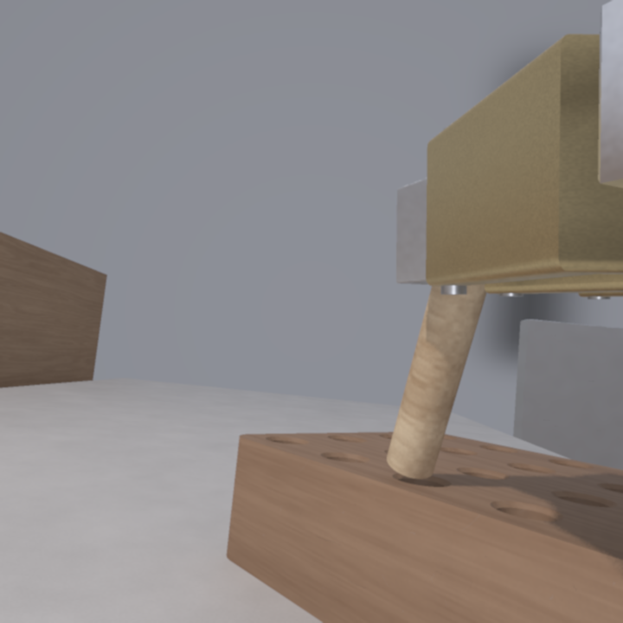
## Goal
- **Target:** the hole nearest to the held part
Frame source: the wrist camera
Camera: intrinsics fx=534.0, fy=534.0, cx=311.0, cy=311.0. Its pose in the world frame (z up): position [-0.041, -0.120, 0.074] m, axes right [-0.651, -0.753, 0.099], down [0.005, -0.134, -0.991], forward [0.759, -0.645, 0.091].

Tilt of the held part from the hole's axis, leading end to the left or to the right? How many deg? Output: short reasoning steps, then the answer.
Leading end at [409, 464]
30 mm back along its center line: [436, 368]
If it were straight, that would be at [418, 358]
The difference has a component of 18.8 px to the right
At about 3.7 px/mm, that's 18.8 / 3.7 = 5.1 mm
Its rear end leans asin(5.1 / 30) = 10° that way, so its leading end points to the left
Final answer: left, 10°

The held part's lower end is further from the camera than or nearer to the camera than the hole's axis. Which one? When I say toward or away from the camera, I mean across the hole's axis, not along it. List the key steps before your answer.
Leading end at [409, 464], hole at [421, 479]
Gap along the axis ≈ 4.5 mm
Pushed straight in, it lands at [408, 480]
Its miss has a component of 2.4 px nearer to the camera
Scale that way ≈ 0.69 px/mm
Offset = 2.4 / 0.69 = 3.5 mm
Final answer: nearer

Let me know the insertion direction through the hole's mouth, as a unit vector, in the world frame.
[0.00, 0.00, -1.00]

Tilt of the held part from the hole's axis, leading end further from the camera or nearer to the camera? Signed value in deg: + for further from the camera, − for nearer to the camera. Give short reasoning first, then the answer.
If it were straight, the held part would be seen about 81° from end-on
It's seen about 59° from end-on
Its rear end leans 81 - 59 = 22° nearer to the camera, so its leading end points further from the camera
Final answer: 22

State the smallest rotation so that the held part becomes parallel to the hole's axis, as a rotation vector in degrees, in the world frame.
[11, 21, 0]

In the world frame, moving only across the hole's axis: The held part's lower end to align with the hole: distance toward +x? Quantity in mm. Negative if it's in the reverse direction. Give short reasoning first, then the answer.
Move to the right ≈ 3.6 mm, along [-0.80, -0.61, 0.00]
Move further from the camera ≈ 3.4 mm, along [0.61, -0.80, 0.00]
x: 3.6 × -0.8 + 3.4 × 0.61 = -0.8 mm
Final answer: -0.8
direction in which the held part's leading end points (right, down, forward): [-0.18, 0.93, 0.31]
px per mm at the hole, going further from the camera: 0.7
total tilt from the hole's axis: 24°
